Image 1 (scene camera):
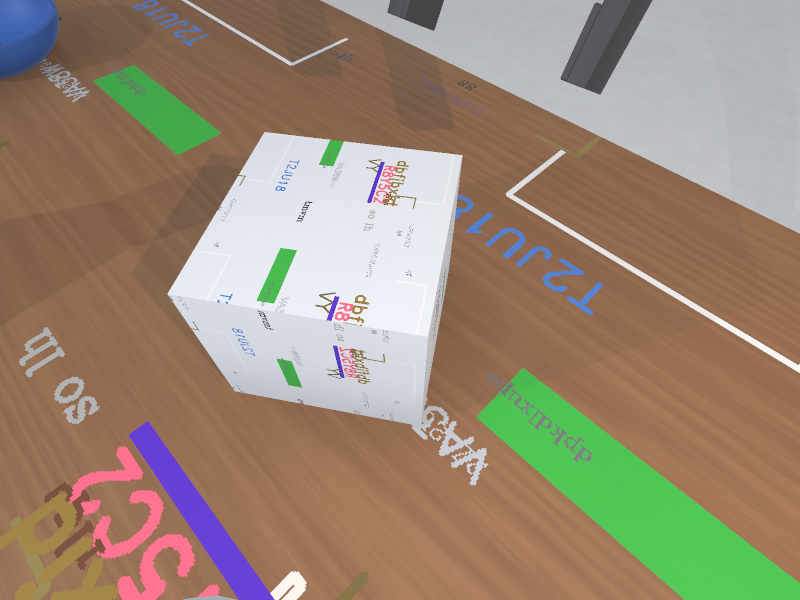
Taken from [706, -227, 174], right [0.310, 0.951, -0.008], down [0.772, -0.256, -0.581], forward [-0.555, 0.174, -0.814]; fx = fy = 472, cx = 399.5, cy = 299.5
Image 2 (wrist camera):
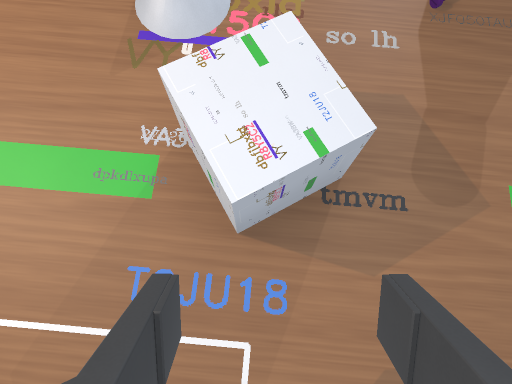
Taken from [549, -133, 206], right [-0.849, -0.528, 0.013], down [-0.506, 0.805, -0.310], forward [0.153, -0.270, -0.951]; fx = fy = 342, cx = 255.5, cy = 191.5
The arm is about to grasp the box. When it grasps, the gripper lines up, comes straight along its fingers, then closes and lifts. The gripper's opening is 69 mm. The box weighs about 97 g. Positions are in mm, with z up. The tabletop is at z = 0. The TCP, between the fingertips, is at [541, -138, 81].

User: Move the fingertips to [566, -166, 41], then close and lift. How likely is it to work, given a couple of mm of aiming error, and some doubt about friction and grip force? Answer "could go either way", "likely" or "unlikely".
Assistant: unlikely
